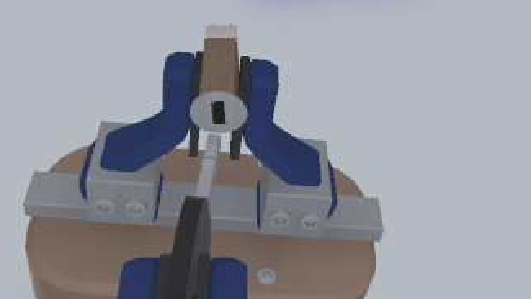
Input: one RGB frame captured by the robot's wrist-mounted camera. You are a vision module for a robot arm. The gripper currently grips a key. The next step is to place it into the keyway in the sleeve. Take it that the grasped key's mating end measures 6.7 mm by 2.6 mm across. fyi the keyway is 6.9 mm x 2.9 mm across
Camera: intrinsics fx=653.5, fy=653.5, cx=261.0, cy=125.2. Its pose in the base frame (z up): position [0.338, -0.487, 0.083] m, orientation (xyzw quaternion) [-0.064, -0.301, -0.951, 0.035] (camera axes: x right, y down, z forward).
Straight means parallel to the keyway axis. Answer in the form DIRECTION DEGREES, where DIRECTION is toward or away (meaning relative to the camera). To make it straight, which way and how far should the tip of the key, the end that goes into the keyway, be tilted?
away 10

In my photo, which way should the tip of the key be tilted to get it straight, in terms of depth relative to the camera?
Away from the camera

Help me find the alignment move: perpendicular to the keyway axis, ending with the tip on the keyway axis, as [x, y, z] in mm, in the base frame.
[-1.6, 0.7, -4.4]

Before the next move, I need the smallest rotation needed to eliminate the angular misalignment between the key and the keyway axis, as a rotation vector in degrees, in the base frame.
[8, 1, -8]

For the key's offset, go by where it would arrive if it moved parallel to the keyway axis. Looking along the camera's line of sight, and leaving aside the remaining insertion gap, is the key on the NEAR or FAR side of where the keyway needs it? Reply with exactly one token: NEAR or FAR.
FAR

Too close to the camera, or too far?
Too far.

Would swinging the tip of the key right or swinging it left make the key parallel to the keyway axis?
Left

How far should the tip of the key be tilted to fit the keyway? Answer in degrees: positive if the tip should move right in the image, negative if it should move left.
-6°

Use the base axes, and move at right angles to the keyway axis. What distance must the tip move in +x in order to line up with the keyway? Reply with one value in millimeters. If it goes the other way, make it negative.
-1.6

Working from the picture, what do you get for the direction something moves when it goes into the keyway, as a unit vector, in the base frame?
[0.00, 0.99, 0.16]
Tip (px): [214, 136]
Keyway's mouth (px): [218, 113]
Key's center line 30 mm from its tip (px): [191, 263]
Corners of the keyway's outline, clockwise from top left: [210, 101], [224, 101], [226, 124], [213, 124]
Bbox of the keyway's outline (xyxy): [210, 101, 226, 124]
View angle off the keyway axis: 44 deg
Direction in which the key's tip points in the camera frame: [0.11, -0.81, 0.57]
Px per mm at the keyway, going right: 4.6
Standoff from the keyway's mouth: 2.9 mm
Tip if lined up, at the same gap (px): [218, 122]
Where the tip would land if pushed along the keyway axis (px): [215, 127]
